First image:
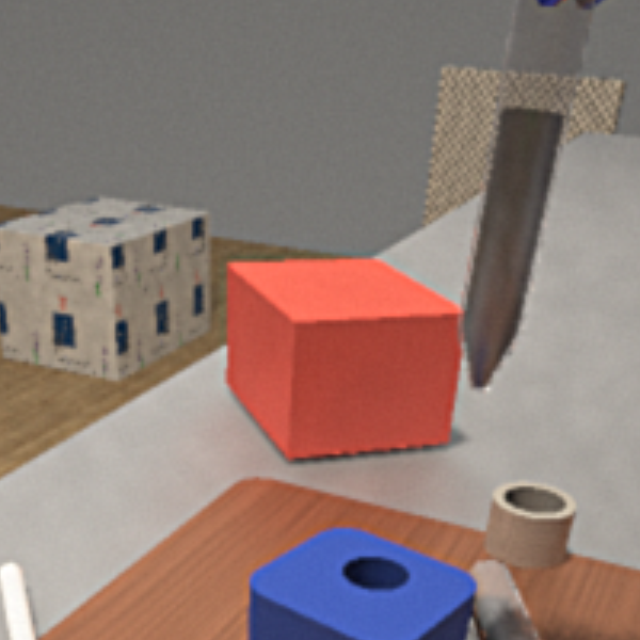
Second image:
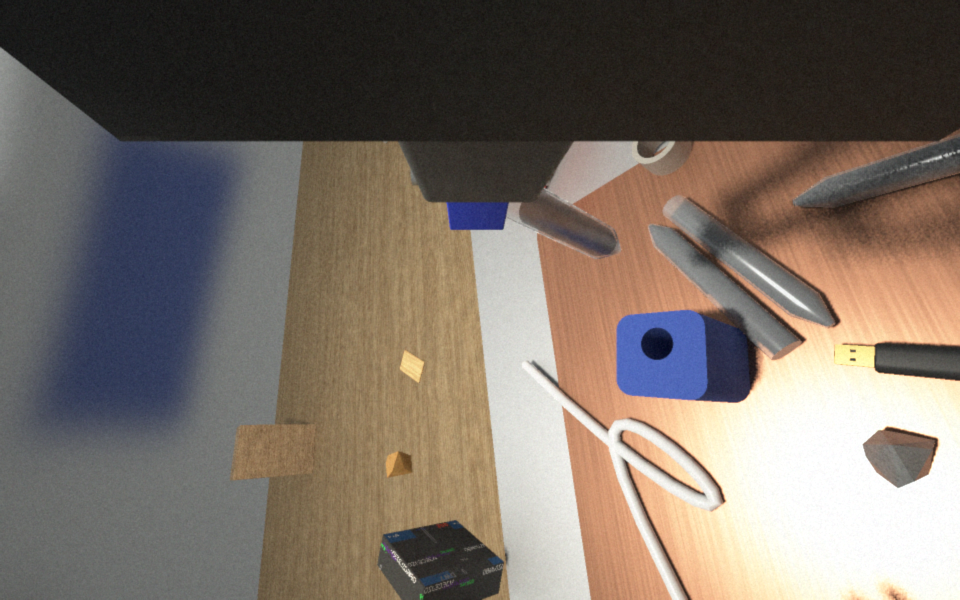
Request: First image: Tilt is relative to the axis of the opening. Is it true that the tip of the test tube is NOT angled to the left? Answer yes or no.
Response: no
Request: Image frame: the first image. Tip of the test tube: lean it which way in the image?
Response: Right
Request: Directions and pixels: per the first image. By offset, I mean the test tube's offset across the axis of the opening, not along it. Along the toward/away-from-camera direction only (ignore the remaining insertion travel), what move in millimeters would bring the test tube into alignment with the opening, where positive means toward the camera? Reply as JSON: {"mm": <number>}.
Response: {"mm": 31.9}
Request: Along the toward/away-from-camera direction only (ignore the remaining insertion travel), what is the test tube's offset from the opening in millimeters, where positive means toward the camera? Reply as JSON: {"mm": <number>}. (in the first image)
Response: {"mm": -31.9}
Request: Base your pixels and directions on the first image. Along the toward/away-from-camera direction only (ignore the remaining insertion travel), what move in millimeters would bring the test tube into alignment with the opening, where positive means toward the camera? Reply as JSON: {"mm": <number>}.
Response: {"mm": 31.9}
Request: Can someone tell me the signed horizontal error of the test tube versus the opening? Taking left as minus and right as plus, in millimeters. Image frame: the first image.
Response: +16.6 mm
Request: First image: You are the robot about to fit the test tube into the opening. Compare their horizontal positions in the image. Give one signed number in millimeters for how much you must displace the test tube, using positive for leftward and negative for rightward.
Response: +16.6 mm
